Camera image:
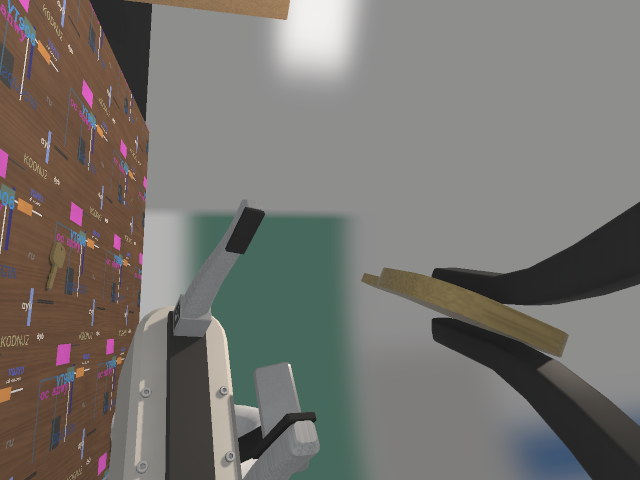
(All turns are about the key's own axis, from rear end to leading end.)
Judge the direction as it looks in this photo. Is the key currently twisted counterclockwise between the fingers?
no

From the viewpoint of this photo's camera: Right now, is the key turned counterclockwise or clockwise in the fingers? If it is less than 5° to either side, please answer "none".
clockwise
